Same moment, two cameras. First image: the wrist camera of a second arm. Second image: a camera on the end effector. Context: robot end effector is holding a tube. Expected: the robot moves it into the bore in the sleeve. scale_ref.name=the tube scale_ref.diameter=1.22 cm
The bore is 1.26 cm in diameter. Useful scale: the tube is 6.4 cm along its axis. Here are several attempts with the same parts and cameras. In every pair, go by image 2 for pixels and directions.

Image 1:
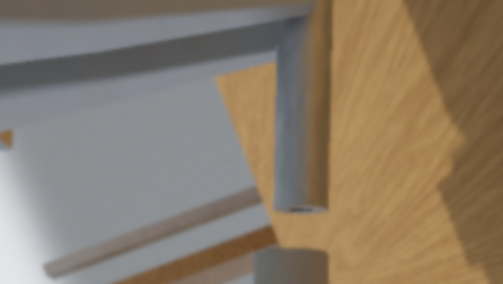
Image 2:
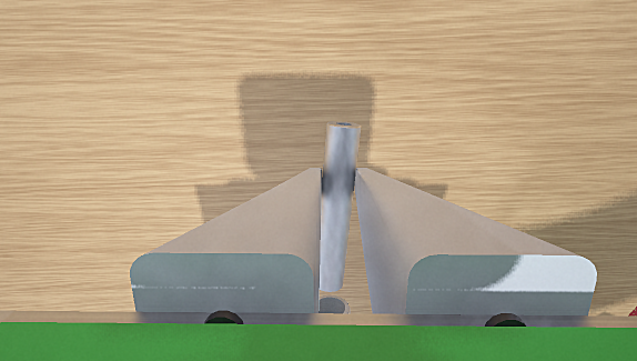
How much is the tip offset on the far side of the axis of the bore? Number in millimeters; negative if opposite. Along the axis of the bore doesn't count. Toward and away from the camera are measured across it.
2.2

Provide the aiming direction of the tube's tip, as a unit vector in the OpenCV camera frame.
[-0.08, 0.96, 0.27]

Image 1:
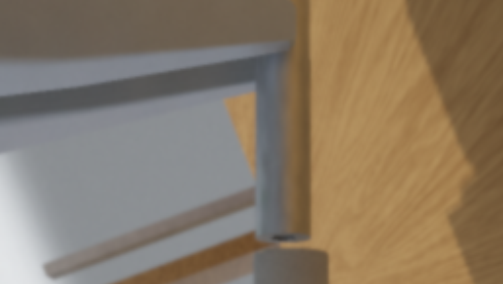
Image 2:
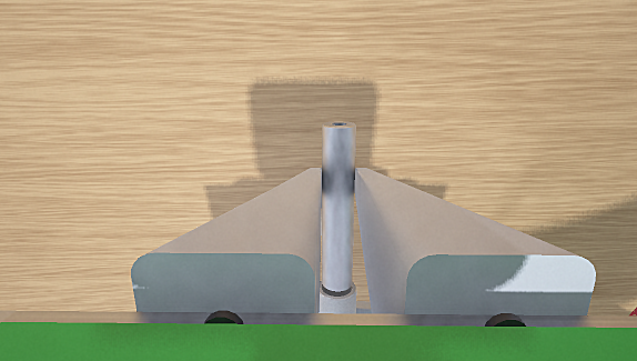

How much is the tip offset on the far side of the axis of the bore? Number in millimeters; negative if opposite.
-1.7

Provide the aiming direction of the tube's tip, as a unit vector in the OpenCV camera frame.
[0.00, 0.96, 0.28]

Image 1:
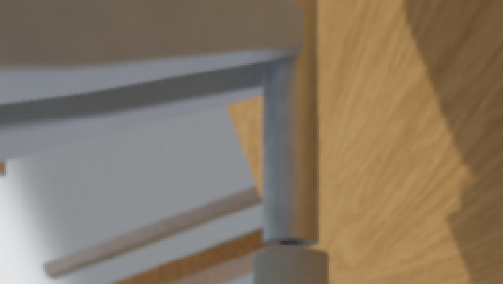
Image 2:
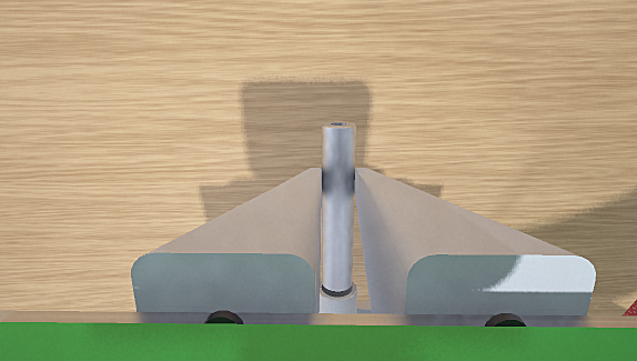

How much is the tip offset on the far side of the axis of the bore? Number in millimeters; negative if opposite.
0.0

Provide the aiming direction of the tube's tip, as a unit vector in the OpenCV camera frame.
[0.00, 0.96, 0.28]

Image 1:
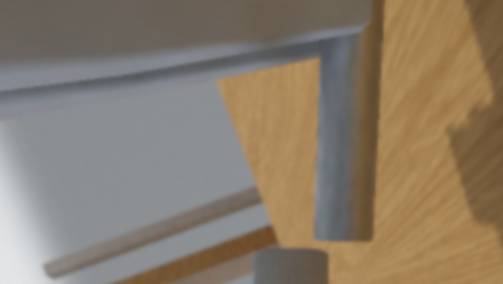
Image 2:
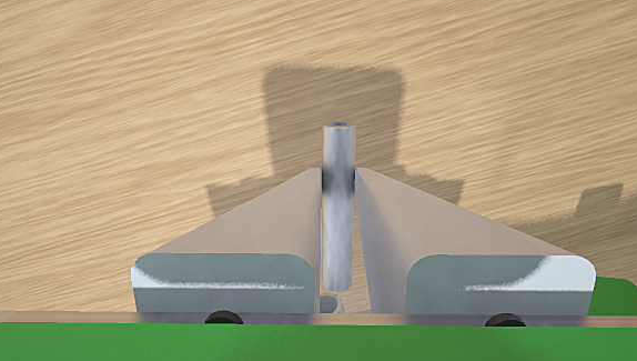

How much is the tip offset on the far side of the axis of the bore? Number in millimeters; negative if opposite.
9.2

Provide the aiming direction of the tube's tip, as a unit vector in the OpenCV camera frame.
[0.00, 0.96, 0.28]

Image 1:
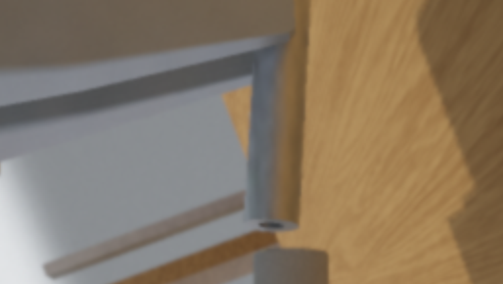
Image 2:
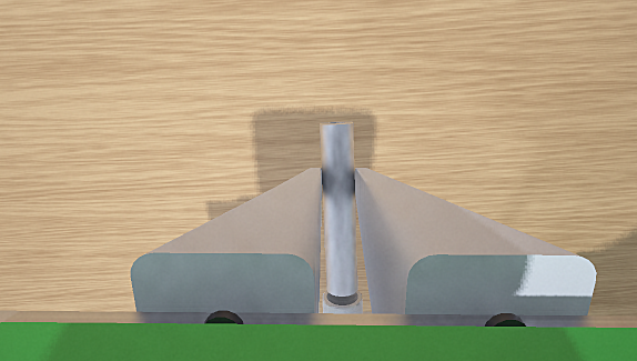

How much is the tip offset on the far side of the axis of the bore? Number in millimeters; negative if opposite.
-4.3

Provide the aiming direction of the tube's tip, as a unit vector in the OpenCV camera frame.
[0.04, 0.98, 0.17]
